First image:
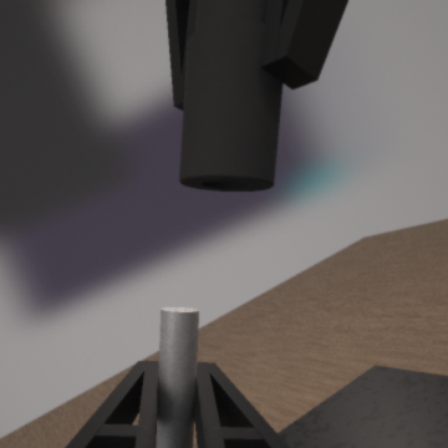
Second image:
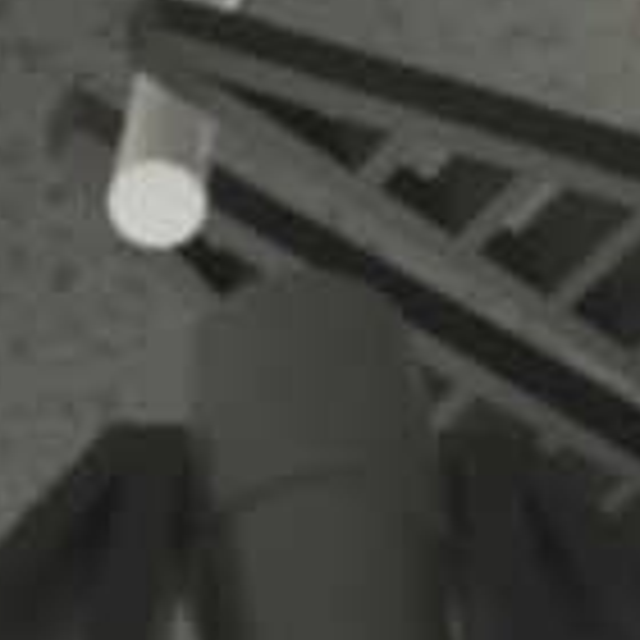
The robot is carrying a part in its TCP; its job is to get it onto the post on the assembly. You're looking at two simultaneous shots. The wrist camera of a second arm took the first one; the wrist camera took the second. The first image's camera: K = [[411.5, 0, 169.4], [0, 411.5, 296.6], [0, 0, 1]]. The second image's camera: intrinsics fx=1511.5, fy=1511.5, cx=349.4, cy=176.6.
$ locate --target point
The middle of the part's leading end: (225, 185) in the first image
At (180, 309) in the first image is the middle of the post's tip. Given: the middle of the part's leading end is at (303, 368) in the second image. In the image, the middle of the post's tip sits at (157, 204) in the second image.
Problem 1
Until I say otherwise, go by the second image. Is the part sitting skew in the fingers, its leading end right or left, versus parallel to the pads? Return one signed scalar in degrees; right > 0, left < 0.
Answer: -3
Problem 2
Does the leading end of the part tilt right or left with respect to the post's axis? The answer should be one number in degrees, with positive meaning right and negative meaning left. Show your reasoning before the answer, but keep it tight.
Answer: Leading end at (303, 368)
20 mm back along its center line: (318, 549)
If it were straight, that would be at (307, 550)
The difference has a component of 11.6 px right
At about 16.52 px/mm, that's 11.6 / 16.52 = 0.7 mm
Its back end leans asin(0.7 / 20) = 2° that way, so its leading end points left
=> -2
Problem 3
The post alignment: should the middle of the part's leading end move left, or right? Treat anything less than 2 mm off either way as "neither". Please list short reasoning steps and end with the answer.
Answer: Leading end at (303, 368), post at (157, 204)
Gap along the axis ≈ 23.8 mm
Pushed straight on, it lands at (299, 216)
Its miss has a component of 143.4 px right
Scale that way ≈ 11.66 px/mm
Offset = 143.4 / 11.66 = 12.3 mm
=> left
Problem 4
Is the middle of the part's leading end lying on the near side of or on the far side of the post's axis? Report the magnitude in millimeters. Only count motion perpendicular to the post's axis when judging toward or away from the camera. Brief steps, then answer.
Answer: The second image: leading end at (303, 368), post at (157, 204)
The first image: leading end at (225, 185), post at (180, 309)
Let g be the gap along the axis, d the offset away from the second image's camera, and s the offset to the right in the second image
s ≈ 12.3 mm
In the second image it looks 10.0 mm out along the axis: 0.46 g + 0.88 d - 0.09 s = 10.0
In the first image it looks 22.3 mm out along the axis: 0.99 g - 0.07 d - 0.1 s = 22.3
Solving: g = 23.8 mm, d = 0.2 mm
=> 0.2 mm to the far side
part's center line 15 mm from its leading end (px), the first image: (232, 96)
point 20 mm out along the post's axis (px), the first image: (183, 211)
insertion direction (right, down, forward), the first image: [-0.04, 0.99, 0.10]
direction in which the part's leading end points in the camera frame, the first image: [-0.06, 0.99, 0.12]
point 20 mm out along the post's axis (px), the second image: (136, 327)
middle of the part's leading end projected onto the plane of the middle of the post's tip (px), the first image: (219, 317)
